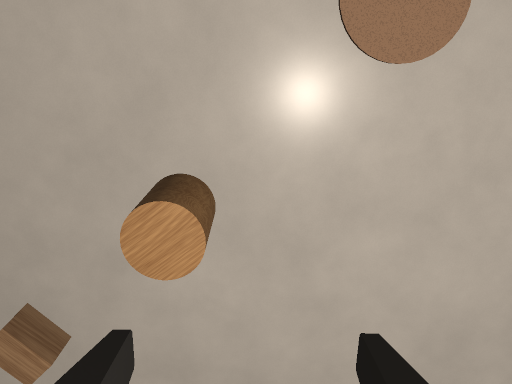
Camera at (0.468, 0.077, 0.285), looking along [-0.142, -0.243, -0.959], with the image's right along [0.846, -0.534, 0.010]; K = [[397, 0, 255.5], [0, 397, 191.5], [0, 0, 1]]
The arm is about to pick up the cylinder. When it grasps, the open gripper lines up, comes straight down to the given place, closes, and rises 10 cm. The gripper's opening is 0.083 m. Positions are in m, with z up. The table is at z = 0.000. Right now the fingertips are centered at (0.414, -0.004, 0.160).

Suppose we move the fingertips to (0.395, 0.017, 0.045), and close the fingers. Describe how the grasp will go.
A finger hits the cylinder on the way in.

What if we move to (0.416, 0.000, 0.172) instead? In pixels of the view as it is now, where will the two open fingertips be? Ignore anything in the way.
(122, 360) and (366, 363)

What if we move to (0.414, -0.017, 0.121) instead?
(174, 312) and (349, 315)
